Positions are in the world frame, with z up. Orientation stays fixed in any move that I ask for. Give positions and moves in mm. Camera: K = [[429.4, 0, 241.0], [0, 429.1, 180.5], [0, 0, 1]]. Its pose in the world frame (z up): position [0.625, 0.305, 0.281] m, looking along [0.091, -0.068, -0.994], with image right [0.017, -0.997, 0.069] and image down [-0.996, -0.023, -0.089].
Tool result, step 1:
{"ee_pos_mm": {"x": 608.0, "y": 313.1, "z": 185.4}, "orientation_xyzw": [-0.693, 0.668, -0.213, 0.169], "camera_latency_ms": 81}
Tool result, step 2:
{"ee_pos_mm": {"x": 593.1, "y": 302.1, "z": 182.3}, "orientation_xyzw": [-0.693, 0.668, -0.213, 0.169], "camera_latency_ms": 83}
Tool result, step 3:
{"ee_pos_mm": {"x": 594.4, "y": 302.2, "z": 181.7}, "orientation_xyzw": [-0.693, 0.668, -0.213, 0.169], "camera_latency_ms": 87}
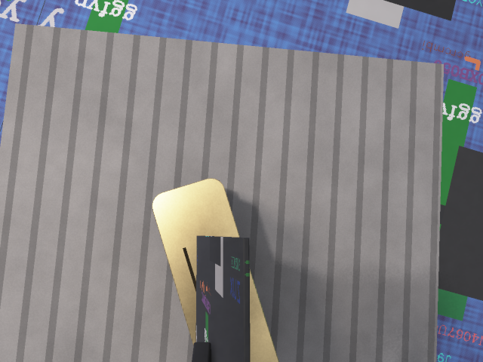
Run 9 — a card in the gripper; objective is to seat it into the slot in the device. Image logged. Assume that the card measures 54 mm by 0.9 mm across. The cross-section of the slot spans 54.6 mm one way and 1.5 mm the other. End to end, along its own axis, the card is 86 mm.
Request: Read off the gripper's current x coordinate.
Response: 594.4
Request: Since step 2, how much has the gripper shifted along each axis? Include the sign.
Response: {"x": 1.3, "y": 0.1, "z": -0.6}
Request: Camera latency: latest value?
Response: 87 ms
